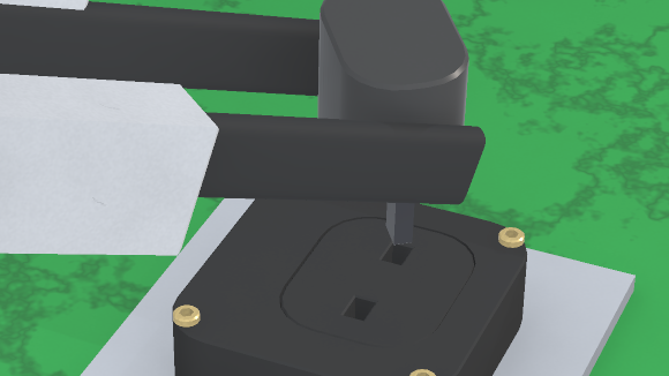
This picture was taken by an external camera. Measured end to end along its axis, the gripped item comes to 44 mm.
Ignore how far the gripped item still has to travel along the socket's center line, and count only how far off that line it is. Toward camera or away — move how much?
6.1 mm away from the camera.
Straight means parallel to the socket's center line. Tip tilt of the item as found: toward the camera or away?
As found, the tip is tilted 4° away from the camera.
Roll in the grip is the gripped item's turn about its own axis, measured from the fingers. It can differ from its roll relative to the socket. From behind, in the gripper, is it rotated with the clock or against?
with
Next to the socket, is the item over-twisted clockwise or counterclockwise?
counterclockwise
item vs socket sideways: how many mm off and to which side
1.0 mm, right
